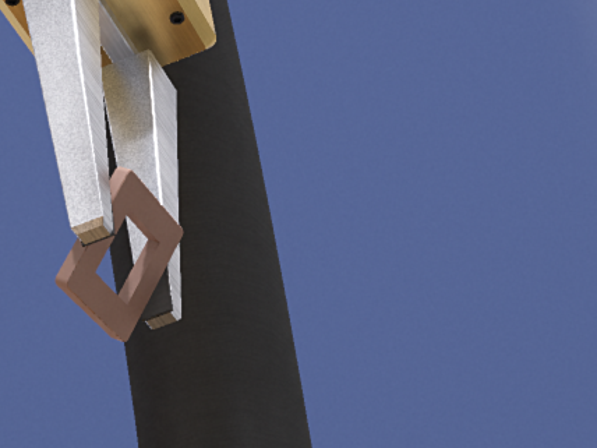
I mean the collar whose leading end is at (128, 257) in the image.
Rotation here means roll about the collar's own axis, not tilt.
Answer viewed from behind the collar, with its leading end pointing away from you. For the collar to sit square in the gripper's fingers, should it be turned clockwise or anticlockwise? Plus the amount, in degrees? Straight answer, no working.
anticlockwise, 5°
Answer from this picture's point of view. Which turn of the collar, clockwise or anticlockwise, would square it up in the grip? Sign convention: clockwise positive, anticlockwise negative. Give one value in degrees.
5
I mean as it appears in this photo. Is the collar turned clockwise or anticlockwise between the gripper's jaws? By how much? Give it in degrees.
anticlockwise, 5°
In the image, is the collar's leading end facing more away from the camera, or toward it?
toward
